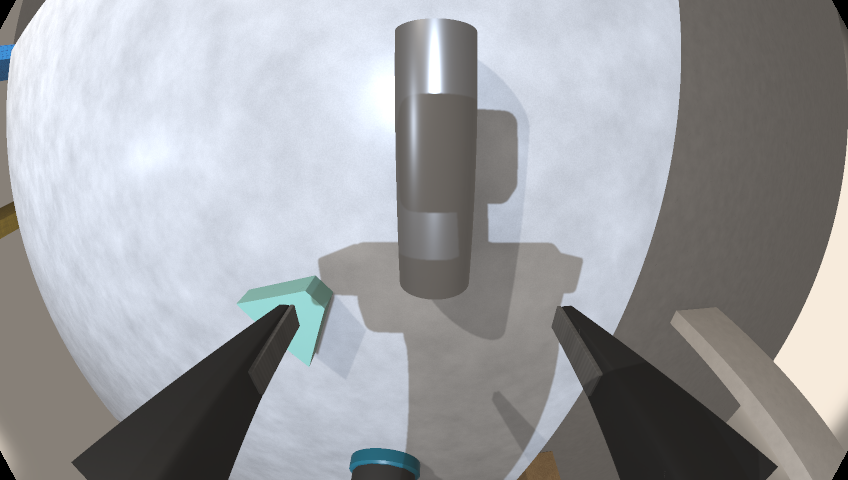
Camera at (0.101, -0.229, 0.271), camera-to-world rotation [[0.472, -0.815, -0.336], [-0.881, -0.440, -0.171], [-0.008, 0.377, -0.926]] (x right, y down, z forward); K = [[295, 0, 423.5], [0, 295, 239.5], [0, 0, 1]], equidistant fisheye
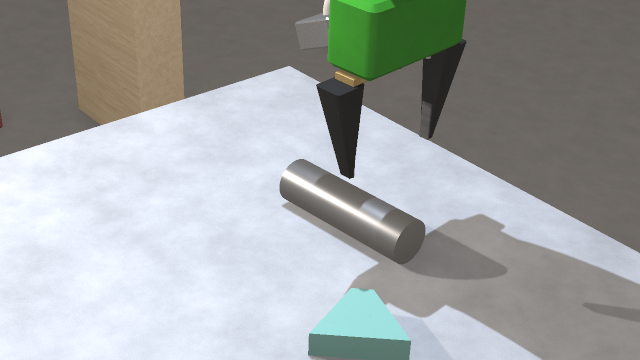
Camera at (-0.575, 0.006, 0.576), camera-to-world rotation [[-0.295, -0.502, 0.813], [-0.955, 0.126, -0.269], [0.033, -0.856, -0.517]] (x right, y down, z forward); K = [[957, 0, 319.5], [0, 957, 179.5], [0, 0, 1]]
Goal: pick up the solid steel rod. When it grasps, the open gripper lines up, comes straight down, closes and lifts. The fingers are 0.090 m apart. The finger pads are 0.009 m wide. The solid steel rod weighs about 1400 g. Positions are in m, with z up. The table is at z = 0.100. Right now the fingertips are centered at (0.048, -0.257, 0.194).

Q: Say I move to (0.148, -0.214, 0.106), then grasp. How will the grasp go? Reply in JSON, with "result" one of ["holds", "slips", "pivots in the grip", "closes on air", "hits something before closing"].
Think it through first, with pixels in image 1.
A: Open fingertips: (360, 45) and (522, 49)
Their height above the table: 0.006 m
Way in: clear.
The fingers overlap it by 0.035 m from their tips.
Width at the pads: 0.040 m
Once gripped, the pads press on it head-on.
Weight: about 1400 g
Center of mass: (435, 162), 0.067 m horizontally from the middle of where it's gripped
That's more twist than the pads can resist.
Answer: {"result": "pivots in the grip"}

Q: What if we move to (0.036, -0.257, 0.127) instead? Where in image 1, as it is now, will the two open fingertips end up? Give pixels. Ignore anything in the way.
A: (336, 259) and (496, 260)

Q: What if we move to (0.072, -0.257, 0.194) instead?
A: (316, 264) and (594, 263)
